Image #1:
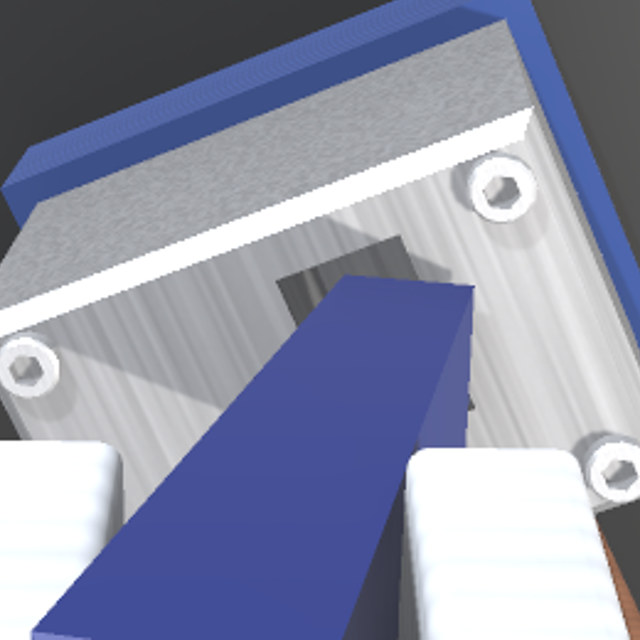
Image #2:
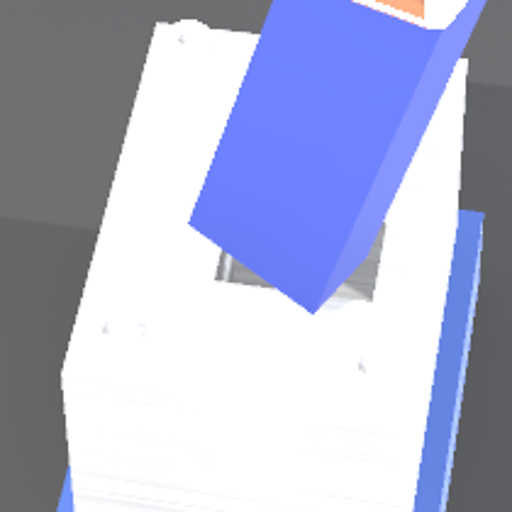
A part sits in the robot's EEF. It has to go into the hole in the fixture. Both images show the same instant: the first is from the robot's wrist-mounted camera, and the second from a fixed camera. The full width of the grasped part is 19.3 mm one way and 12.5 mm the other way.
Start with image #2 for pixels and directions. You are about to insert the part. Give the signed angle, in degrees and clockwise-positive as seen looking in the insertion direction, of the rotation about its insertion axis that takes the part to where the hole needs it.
-24.5°
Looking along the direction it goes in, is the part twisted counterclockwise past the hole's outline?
No.
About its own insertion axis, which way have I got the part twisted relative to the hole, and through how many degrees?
Clockwise, through 24.5 degrees.
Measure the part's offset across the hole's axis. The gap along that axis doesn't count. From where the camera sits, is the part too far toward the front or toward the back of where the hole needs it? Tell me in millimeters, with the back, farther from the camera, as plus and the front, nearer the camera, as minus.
-1.3 mm
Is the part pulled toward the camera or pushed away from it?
pulled
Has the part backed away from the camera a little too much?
No
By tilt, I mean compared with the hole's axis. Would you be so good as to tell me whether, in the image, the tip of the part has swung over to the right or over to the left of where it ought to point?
It has swung 15.0° over to the left.
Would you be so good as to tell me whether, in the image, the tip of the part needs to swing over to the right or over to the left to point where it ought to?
It needs to swing 15.0° over to the right.
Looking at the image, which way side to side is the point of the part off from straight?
Left
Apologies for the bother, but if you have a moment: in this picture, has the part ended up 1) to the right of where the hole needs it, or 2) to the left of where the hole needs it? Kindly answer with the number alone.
2
